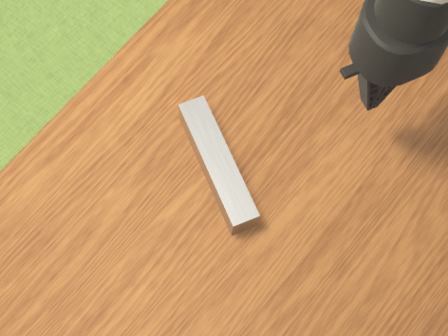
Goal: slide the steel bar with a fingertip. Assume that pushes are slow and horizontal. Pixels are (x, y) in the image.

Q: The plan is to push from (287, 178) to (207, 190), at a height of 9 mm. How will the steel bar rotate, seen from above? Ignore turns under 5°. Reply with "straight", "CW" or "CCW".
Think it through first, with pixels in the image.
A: In the image, it goes mostly left.
The center of mass is at (217, 164).
The push's line passes below the center of mass.
Pushing left, below the center of mass, turns it clockwise.
Answer: CW
